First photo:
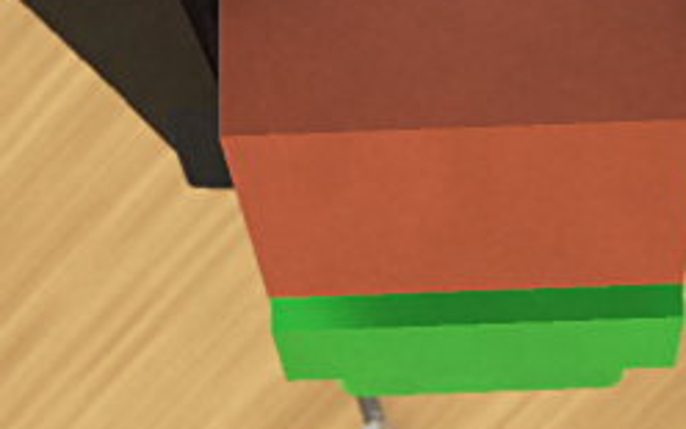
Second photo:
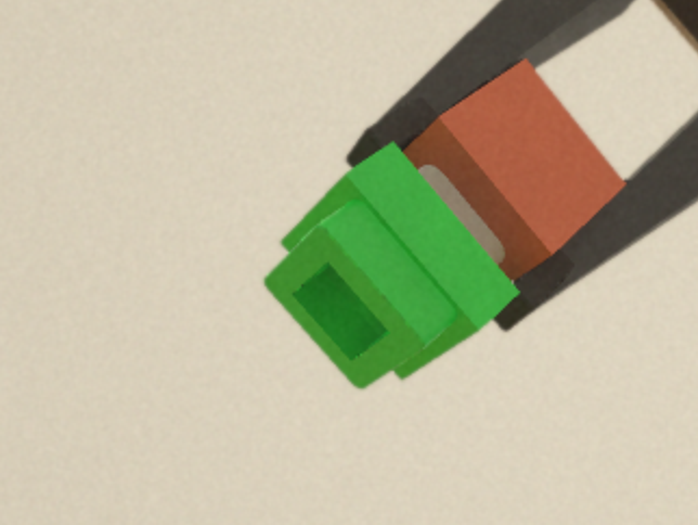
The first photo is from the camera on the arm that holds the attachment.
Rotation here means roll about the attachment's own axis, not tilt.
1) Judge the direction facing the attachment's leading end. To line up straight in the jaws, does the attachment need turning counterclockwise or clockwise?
Counterclockwise
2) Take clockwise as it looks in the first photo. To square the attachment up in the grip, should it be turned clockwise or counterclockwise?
Clockwise
